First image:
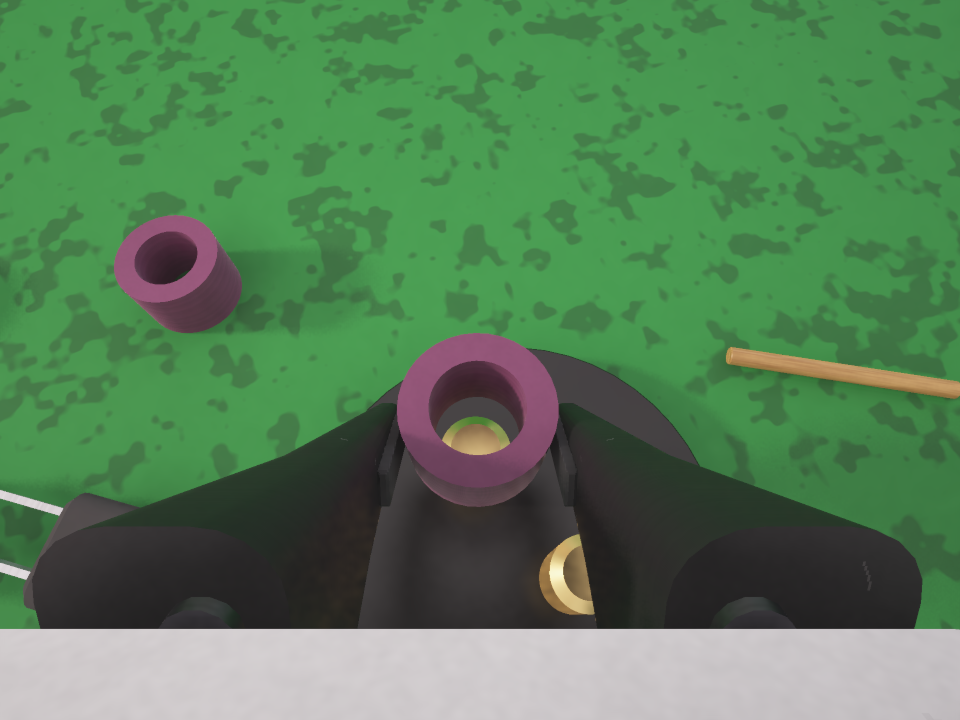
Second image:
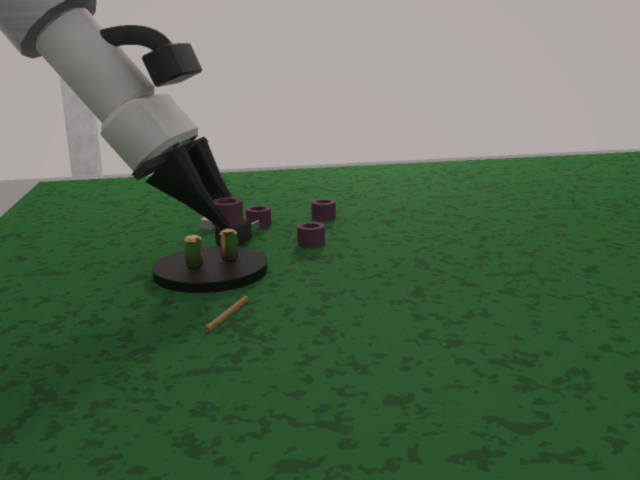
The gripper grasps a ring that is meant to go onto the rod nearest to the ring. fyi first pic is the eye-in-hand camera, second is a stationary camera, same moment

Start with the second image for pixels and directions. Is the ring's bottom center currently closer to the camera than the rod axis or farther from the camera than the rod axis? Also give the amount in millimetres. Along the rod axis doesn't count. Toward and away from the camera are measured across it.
closer, 0.4 mm
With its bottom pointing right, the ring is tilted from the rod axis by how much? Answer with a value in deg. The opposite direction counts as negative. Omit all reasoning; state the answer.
0.1
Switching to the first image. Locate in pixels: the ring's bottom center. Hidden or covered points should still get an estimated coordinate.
(477, 436)
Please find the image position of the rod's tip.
(475, 447)
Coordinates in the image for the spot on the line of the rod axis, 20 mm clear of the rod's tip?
(475, 414)
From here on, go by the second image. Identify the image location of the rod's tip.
(228, 230)
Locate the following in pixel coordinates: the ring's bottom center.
(228, 222)
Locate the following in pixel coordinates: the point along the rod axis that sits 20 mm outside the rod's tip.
(226, 205)
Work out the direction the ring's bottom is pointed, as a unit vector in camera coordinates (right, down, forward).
[0.02, 0.96, 0.29]
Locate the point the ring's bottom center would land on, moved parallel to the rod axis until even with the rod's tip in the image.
(228, 230)
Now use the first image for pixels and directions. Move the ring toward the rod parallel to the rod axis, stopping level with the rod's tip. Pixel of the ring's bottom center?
(477, 445)
